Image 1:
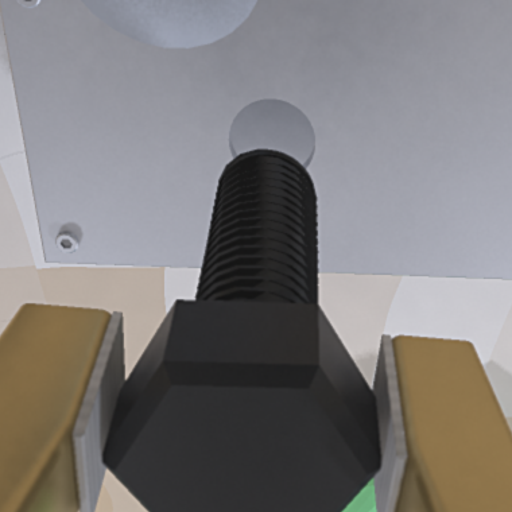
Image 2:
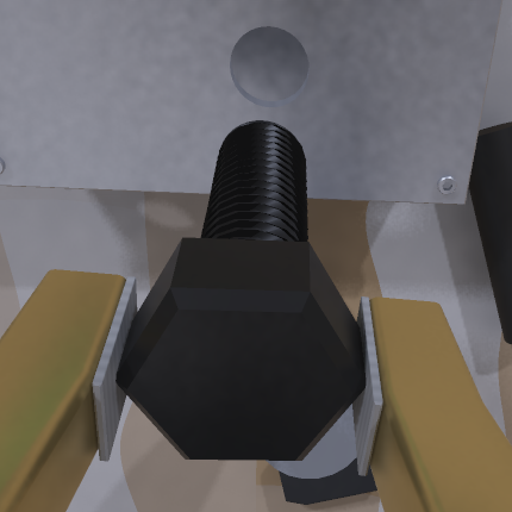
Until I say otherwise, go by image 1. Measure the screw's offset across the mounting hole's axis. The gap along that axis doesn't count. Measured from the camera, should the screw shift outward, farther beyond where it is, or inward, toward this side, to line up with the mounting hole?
Outward
